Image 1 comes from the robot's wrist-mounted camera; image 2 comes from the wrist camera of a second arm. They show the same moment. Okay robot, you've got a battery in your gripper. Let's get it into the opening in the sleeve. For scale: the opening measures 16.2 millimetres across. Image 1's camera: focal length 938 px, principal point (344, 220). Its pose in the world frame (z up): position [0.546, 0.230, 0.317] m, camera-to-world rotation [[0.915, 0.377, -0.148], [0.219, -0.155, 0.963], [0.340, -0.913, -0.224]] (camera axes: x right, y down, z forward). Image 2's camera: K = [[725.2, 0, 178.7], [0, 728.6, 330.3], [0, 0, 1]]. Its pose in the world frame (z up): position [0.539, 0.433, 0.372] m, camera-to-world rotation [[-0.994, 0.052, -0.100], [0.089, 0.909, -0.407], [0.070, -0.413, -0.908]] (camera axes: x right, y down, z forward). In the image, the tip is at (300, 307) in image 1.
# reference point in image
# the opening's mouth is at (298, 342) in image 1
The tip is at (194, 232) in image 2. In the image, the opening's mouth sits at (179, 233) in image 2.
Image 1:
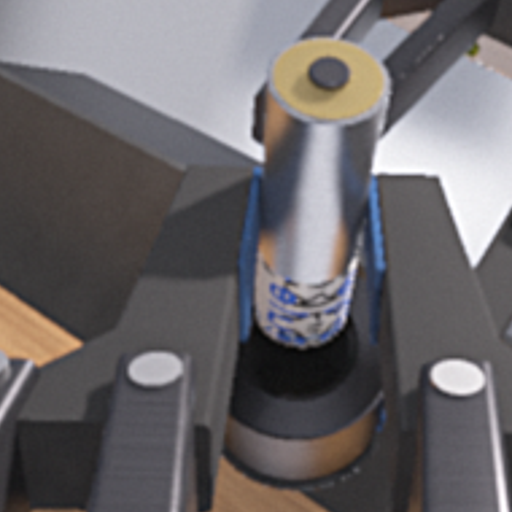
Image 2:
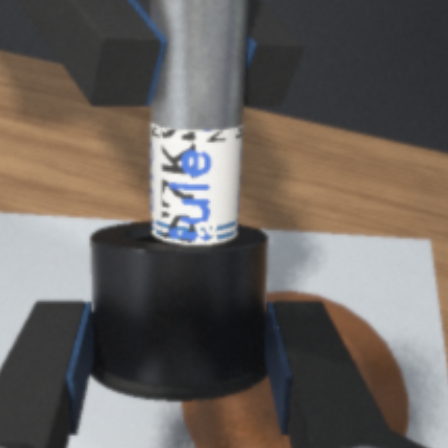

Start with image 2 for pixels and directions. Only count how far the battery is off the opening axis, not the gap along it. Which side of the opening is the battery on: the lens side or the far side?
the lens side
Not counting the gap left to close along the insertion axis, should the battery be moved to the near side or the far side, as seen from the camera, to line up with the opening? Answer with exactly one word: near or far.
far
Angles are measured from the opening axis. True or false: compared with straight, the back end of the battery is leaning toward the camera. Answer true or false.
true
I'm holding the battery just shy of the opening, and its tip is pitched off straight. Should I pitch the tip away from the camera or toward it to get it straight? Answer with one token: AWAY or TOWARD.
TOWARD
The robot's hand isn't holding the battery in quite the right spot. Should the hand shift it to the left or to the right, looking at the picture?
It should shift it to the left.
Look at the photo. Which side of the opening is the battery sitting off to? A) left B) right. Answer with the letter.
B
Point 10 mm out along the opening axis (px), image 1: (298, 316)
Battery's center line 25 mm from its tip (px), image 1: (312, 210)
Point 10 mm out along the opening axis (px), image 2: (179, 174)
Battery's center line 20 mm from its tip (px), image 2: (197, 107)
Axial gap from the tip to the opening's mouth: 1.0 mm
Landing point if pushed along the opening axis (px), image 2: (194, 238)
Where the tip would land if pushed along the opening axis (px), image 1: (300, 309)
